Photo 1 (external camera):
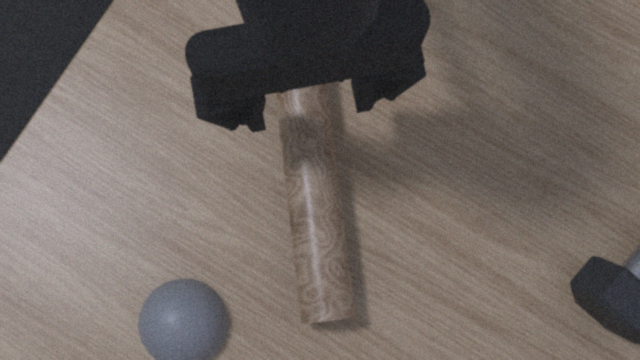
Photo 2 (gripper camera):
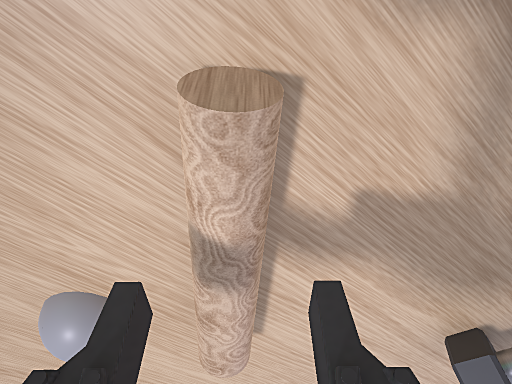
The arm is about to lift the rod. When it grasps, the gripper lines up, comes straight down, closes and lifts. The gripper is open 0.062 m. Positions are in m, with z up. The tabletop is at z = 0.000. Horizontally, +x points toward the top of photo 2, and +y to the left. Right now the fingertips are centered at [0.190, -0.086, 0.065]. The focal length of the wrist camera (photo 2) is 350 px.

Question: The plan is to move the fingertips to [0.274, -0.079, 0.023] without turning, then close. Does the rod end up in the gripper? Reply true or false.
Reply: false

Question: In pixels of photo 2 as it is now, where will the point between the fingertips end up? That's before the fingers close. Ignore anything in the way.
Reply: [203, 32]

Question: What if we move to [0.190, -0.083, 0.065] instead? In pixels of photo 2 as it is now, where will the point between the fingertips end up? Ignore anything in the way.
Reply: [221, 298]

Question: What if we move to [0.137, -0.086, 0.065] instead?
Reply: [234, 360]

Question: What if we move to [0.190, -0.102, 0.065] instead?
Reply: [273, 298]
